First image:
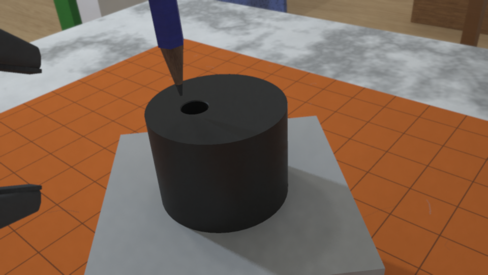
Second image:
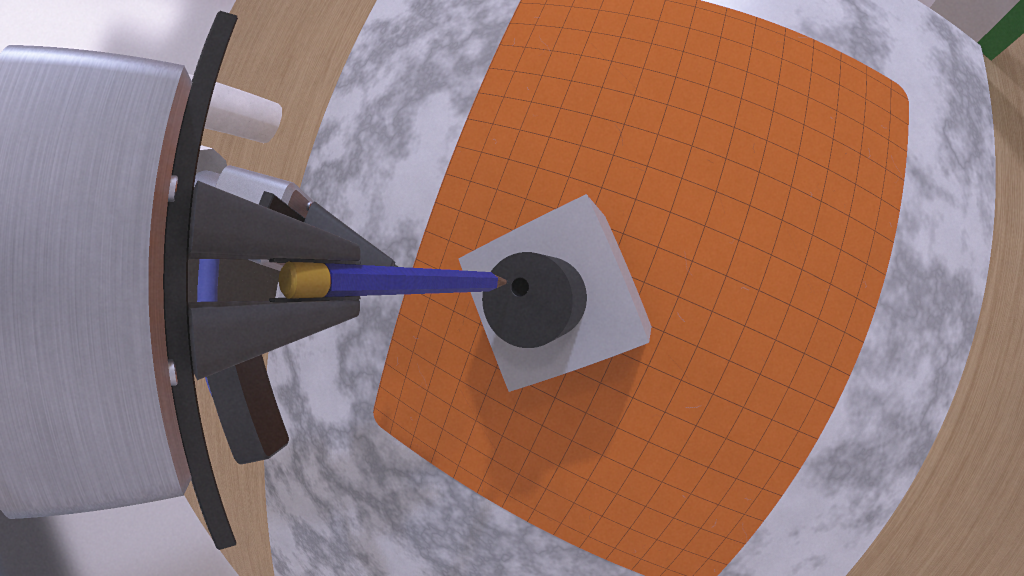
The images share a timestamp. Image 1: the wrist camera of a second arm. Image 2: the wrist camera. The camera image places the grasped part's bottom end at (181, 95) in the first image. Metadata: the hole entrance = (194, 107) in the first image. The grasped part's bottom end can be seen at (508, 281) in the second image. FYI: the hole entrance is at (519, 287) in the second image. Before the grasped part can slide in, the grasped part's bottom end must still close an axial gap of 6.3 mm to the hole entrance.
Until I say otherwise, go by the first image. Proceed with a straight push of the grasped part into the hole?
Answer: Not yet. Swing the grasped part's back end 2.9 degrees farther from the camera, pivoting on its leading end. Move the grasped part 0.0041 m right and 0.0020 m farther from the camera. Then guide it straight in.
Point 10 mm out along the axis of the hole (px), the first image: (191, 81)
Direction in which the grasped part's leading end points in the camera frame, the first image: [0.08, 0.80, 0.59]
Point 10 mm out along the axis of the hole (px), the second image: (512, 287)
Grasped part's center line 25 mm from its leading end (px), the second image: (483, 281)
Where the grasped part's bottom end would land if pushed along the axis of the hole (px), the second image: (513, 281)
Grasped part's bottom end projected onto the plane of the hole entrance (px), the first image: (183, 111)

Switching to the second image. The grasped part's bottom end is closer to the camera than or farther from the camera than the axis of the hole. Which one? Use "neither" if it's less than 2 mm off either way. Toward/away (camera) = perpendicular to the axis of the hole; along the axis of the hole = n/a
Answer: Farther

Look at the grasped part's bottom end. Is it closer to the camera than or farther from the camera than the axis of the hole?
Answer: Farther
